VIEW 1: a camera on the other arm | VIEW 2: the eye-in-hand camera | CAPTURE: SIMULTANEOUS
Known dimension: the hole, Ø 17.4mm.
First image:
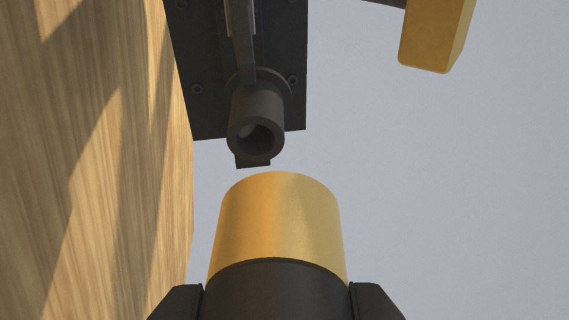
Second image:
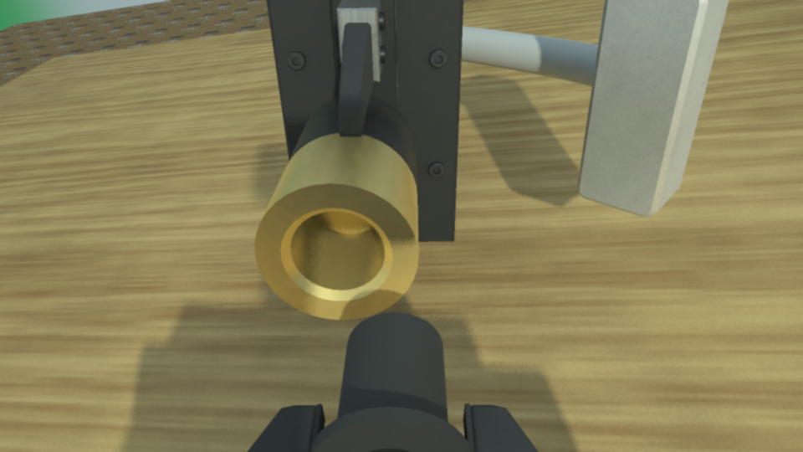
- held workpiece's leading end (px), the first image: [255, 140]
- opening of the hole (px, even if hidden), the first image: [279, 214]
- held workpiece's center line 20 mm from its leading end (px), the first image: [257, 100]
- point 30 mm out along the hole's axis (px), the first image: [282, 141]
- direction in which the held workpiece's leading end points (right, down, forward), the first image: [0.02, 0.65, -0.76]
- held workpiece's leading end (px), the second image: [395, 348]
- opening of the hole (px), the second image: [336, 257]
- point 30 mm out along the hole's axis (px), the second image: [310, 382]
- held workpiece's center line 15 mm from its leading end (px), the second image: [392, 428]
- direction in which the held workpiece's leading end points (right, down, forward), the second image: [0.01, -0.55, 0.84]
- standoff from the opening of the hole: 16.6 mm
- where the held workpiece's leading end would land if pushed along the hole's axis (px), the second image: [397, 285]
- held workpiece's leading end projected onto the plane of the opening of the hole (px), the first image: [250, 183]

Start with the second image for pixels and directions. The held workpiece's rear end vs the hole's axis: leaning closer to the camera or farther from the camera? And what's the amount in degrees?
farther, 2°

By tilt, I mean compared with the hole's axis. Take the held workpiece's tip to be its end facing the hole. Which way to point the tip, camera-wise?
Away from the camera.

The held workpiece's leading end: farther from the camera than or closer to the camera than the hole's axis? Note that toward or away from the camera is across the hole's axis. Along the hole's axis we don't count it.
farther

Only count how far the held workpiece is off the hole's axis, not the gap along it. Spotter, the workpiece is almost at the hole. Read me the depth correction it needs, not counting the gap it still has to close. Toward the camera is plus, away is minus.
+5.0 mm

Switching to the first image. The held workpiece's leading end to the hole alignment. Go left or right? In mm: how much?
right, 7.8 mm

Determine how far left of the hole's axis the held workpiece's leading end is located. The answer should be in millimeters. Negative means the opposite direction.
7.8
